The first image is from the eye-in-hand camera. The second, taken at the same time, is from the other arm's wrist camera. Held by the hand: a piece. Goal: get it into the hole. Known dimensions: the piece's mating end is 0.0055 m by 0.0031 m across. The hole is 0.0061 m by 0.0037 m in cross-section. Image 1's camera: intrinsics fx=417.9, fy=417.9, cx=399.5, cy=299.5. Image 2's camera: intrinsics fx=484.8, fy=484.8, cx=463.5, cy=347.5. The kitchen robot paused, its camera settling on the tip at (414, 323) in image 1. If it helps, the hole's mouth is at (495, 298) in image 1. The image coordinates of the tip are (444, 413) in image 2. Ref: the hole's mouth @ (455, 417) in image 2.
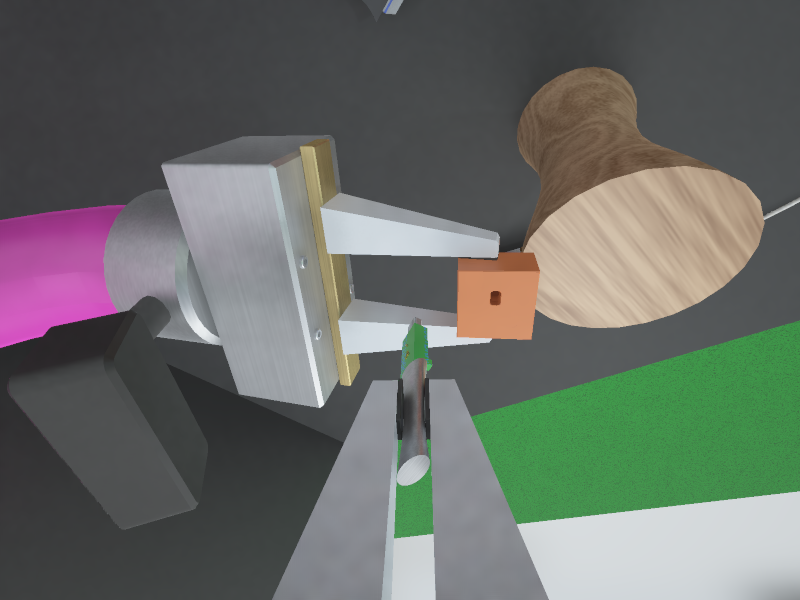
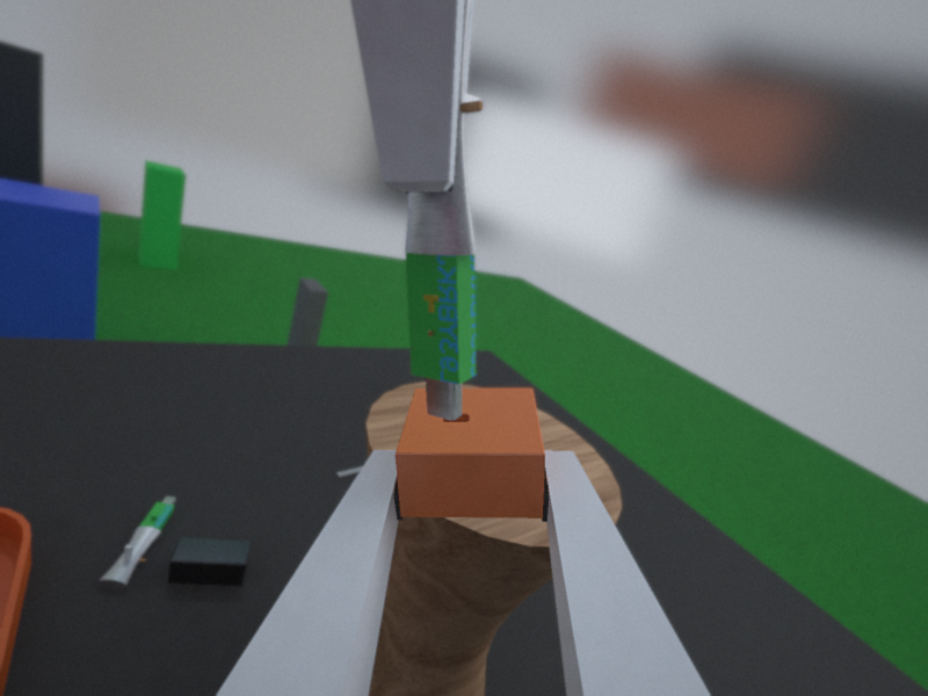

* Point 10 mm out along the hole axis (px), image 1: (497, 313)
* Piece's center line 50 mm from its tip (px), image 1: (413, 439)
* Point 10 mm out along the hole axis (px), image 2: (454, 377)
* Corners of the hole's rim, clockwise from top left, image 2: (443, 413), (469, 413), (469, 421), (441, 421)
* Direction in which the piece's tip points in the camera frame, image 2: [0.02, 0.96, 0.29]
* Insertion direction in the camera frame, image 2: [0.03, 0.92, 0.38]
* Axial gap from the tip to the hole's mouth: 17.3 mm
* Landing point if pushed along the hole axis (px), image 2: (448, 502)
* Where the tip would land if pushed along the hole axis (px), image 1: (419, 298)
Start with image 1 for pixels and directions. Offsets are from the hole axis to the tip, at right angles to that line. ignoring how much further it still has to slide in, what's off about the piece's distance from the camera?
it's too far
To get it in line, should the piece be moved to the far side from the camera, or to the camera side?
To the camera side, 0.9 mm.
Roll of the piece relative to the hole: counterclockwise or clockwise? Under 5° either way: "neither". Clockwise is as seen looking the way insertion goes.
Clockwise
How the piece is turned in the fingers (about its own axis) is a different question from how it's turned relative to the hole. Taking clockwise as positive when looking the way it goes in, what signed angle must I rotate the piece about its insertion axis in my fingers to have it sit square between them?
-30°
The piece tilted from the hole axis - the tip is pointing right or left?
Left
